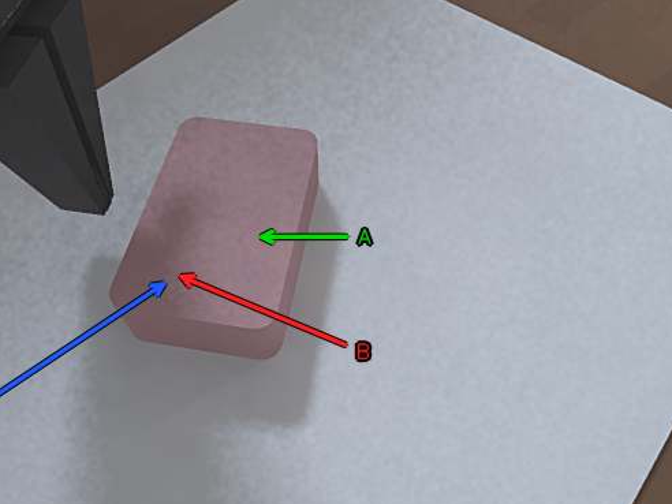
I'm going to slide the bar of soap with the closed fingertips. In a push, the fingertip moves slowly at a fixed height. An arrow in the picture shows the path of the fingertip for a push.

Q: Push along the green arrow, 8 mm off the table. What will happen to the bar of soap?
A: It slides along with almost no turn.
